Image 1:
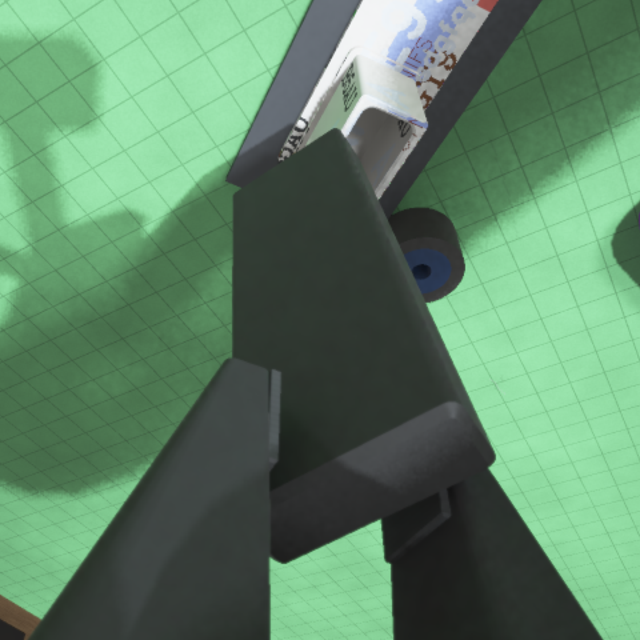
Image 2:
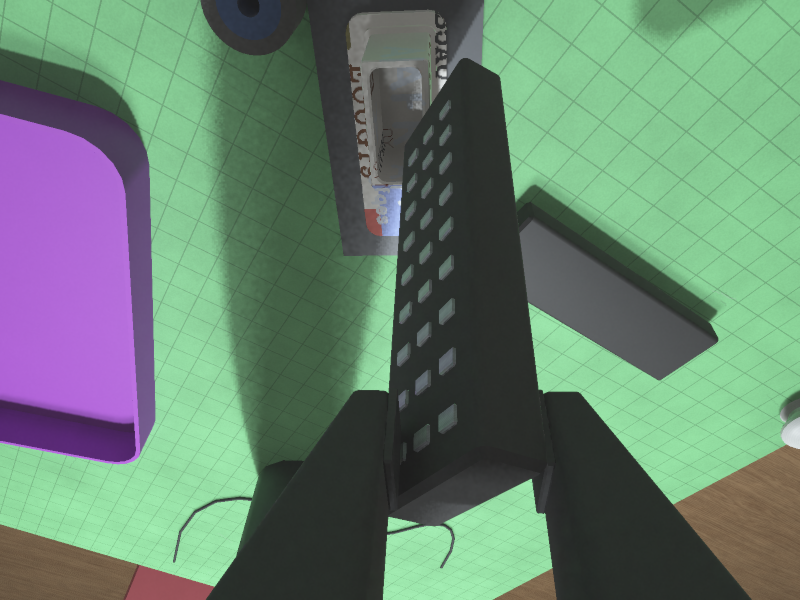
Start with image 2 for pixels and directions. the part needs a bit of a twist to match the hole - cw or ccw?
ccw
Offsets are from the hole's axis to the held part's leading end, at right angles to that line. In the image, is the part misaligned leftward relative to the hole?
No
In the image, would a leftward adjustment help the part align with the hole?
Yes
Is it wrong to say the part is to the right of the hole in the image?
No
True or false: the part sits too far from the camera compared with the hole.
False
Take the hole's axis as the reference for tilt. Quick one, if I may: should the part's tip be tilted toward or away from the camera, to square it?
Away
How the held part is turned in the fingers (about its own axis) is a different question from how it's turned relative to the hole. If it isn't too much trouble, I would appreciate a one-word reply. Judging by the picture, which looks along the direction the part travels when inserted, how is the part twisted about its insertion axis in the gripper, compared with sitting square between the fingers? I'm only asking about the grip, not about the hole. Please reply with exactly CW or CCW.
CW
